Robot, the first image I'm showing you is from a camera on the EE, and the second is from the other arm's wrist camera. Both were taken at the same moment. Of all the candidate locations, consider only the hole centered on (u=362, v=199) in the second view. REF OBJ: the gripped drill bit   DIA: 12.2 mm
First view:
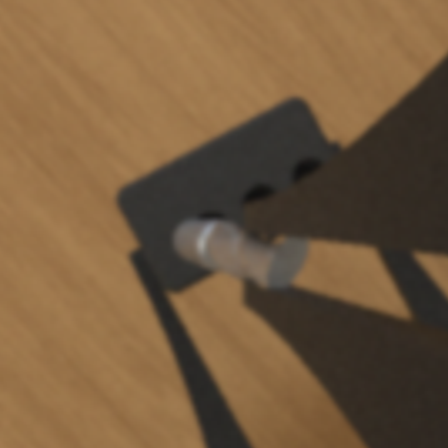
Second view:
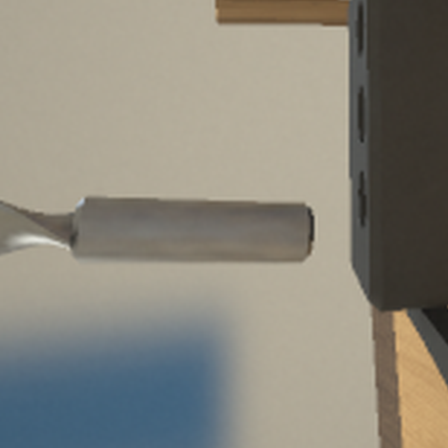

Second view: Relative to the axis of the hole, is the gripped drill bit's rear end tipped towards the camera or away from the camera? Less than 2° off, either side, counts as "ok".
Towards
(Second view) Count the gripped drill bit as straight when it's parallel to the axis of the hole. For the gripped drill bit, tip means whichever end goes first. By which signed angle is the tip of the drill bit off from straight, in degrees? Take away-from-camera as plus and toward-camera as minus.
+8°
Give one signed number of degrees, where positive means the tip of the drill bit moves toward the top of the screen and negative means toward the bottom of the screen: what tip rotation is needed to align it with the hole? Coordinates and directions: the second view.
4
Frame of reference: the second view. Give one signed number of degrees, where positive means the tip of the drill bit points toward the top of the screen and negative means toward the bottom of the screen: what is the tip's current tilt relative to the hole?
-4
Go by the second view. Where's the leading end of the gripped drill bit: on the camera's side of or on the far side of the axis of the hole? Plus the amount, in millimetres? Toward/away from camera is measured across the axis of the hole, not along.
Far side, 1 mm
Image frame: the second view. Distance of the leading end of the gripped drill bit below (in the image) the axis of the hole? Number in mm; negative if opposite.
6
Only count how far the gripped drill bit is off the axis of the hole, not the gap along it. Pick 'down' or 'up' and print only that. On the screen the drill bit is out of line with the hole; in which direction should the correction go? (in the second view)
up
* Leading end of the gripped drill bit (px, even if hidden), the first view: (193, 240)
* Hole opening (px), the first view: (211, 231)
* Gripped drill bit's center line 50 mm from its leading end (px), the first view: (229, 248)
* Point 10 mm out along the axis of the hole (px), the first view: (213, 230)
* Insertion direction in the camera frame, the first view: [-0.12, 0.05, 0.99]
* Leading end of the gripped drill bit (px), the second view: (309, 232)
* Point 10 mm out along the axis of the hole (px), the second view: (314, 201)
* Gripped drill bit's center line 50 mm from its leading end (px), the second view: (37, 228)
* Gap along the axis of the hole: 11 mm
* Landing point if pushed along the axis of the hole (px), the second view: (362, 229)
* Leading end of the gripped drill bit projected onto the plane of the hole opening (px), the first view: (192, 241)
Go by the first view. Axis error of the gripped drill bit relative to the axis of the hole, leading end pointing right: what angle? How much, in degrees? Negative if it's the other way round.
-8
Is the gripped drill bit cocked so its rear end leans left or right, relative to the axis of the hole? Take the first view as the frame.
Right
